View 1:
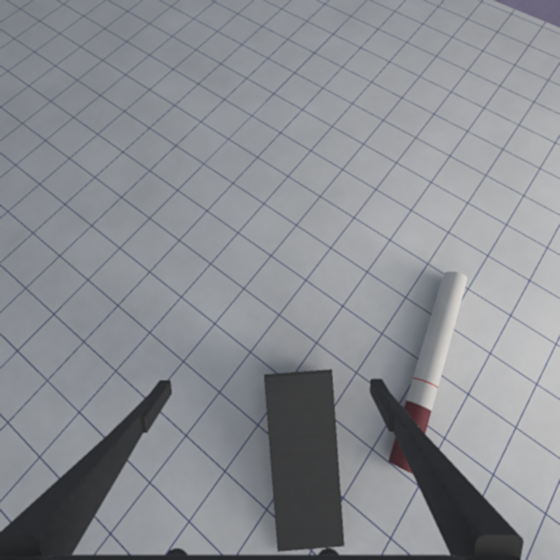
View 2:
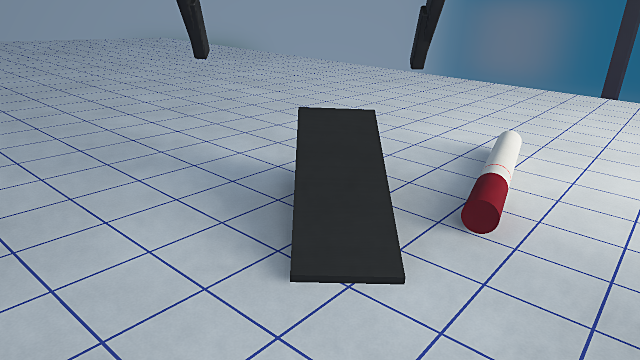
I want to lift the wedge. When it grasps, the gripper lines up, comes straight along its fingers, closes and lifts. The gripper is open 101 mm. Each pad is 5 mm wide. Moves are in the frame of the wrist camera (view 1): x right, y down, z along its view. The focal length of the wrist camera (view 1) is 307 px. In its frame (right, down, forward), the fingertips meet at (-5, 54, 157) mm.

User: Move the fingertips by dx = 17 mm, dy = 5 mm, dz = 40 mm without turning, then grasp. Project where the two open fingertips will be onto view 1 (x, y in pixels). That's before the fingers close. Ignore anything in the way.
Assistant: (220, 373) and (378, 372)

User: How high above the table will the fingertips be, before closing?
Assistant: 27 mm

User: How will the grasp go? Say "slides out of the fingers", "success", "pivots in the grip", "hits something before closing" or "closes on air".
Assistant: success

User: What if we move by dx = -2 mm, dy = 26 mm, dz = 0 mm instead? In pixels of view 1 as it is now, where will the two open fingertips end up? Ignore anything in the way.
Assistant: (168, 436) and (366, 436)

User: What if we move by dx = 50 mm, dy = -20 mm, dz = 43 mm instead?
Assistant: (271, 333) and (428, 332)
